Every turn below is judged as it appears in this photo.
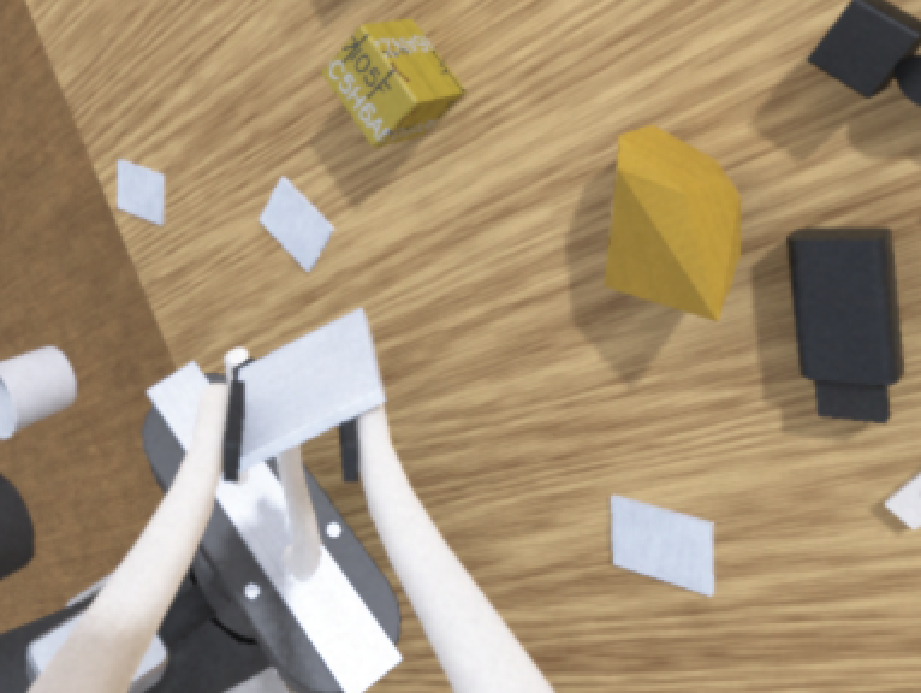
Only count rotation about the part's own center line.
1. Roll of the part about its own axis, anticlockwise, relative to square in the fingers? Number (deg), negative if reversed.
28
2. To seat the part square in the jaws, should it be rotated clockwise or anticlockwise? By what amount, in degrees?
28 degrees clockwise
